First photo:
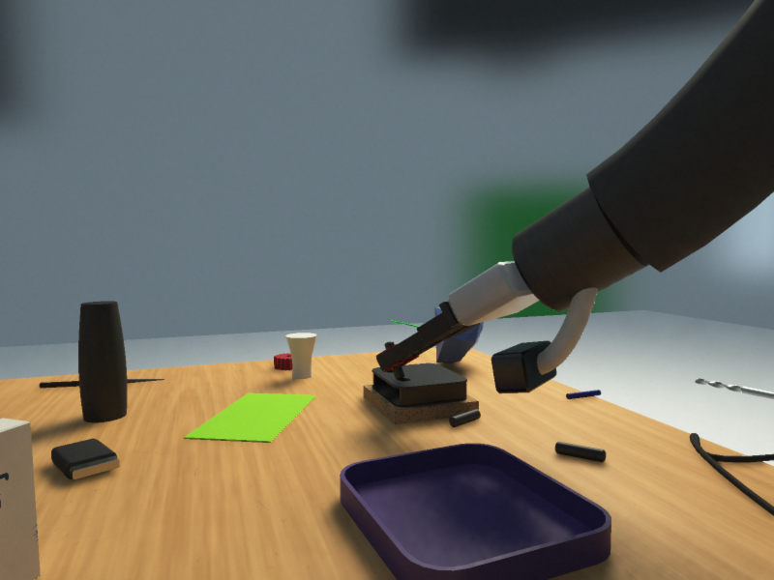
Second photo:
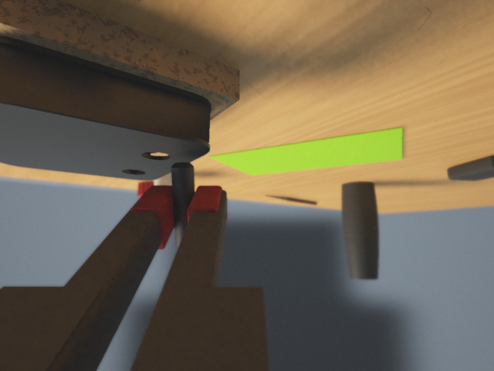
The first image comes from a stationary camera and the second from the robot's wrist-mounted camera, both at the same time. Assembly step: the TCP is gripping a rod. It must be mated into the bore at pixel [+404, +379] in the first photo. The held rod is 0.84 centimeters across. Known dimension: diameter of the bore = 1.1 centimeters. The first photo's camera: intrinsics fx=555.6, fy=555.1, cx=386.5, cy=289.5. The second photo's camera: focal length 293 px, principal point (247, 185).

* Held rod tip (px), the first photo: (400, 378)
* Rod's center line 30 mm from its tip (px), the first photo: (389, 344)
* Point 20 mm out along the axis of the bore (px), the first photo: (404, 356)
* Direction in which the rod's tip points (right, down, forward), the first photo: [0.31, 0.94, -0.13]
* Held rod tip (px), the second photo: (182, 163)
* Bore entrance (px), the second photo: (156, 156)
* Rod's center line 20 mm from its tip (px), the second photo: (184, 215)
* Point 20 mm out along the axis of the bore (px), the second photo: (152, 208)
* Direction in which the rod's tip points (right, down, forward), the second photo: [-0.01, -0.98, -0.19]
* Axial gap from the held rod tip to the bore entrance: 3.6 mm
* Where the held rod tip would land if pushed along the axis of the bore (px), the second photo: (182, 153)
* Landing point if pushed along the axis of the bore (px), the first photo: (400, 382)
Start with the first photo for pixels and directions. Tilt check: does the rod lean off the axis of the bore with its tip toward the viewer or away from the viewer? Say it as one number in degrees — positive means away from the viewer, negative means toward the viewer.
-12
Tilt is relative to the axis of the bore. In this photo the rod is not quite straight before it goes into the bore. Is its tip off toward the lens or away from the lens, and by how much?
Toward the lens, 12°
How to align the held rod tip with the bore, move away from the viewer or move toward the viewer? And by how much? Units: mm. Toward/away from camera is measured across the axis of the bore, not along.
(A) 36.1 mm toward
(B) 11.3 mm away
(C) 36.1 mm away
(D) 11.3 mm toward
B
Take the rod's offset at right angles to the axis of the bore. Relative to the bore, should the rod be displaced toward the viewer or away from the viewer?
Away from the viewer
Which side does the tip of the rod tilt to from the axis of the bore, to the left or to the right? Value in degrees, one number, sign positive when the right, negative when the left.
18
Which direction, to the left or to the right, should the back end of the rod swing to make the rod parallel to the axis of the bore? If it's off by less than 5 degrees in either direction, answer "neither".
Right
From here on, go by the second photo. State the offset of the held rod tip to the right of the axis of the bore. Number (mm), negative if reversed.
9.7
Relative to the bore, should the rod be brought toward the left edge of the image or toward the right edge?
It should be brought toward the left edge.
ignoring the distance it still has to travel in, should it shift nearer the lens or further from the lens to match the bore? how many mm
further from the lens, 6.6 mm
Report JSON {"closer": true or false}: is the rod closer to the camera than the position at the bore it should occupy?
{"closer": true}
